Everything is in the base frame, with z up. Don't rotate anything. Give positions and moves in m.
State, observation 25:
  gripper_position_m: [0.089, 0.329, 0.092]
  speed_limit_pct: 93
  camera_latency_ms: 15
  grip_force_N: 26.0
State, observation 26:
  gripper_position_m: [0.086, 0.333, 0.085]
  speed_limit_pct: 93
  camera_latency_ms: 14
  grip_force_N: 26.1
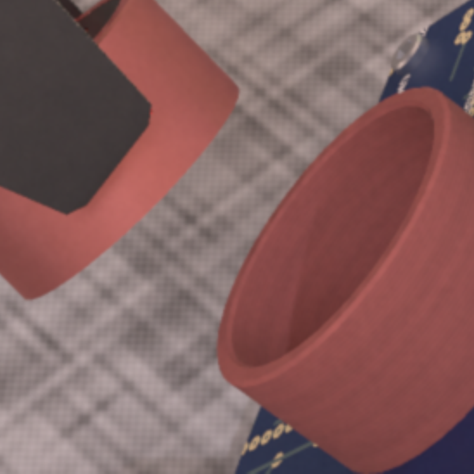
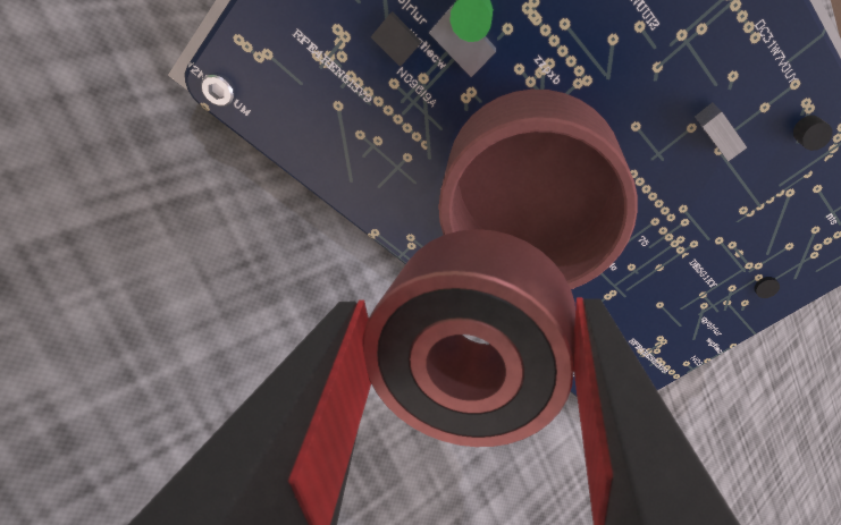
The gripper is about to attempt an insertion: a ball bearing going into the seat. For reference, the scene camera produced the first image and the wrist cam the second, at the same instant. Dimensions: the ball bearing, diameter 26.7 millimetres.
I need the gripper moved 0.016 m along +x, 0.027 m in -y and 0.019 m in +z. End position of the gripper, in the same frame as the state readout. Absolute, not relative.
[0.102, 0.306, 0.104]
